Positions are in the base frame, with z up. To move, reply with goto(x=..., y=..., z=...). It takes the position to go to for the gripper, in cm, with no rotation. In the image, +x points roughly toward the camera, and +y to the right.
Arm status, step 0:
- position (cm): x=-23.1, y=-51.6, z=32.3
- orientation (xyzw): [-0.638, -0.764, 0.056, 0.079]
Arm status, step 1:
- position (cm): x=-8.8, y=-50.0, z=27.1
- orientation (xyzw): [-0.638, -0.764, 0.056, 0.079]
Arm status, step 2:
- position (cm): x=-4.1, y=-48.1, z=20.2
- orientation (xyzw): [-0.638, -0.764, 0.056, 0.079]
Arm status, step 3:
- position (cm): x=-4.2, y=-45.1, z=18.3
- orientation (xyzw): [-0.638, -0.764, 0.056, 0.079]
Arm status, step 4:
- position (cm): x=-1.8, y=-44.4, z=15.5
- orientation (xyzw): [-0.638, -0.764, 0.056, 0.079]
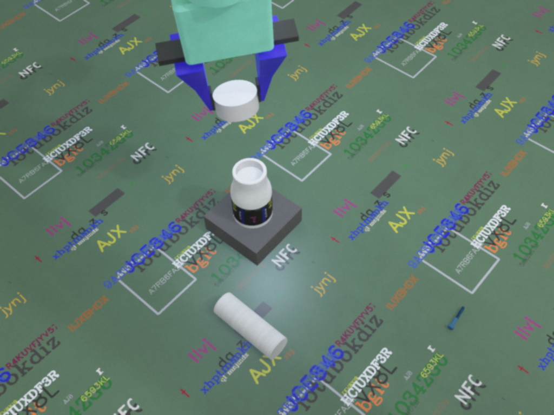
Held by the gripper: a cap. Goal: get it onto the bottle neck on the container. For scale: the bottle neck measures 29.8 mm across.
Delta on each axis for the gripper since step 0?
x=21.3, y=7.2, z=-16.8
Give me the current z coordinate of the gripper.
15.5
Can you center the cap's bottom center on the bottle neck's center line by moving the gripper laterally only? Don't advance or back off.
goto(x=-0.9, y=-43.8, z=15.5)
